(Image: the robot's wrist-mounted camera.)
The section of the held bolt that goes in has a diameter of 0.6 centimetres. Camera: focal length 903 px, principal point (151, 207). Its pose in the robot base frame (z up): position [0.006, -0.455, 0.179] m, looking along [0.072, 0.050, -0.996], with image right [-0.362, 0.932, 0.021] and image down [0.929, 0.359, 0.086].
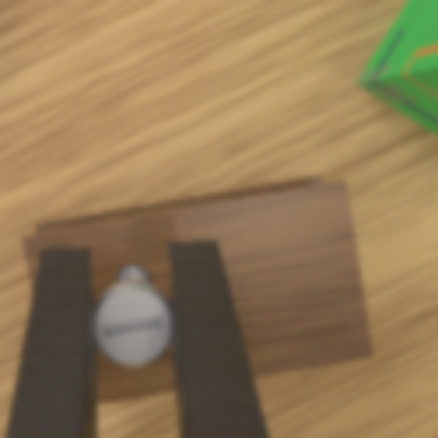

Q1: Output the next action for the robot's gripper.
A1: It's lined up and straight, so guide it straight in.
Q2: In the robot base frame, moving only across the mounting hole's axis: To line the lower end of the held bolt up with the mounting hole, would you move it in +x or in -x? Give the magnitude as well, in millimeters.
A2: 0 mm
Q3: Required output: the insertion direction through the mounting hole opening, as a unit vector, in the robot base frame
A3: [0.00, 0.00, -1.00]
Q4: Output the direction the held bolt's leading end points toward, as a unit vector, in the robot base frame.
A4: [0.00, 0.00, -1.00]
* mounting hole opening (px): (133, 283)
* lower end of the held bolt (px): (132, 283)
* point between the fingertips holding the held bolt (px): (132, 303)
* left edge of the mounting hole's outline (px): (114, 283)
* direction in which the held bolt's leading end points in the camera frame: [-0.02, -0.09, 1.00]
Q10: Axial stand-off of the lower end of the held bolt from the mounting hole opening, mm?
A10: Can't tell exactly from nearly end-on: about 0 to 6 mm. A look from the side would help.
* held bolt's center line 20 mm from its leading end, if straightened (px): (132, 305)
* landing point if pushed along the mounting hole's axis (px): (132, 282)
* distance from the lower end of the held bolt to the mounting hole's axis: 0 mm
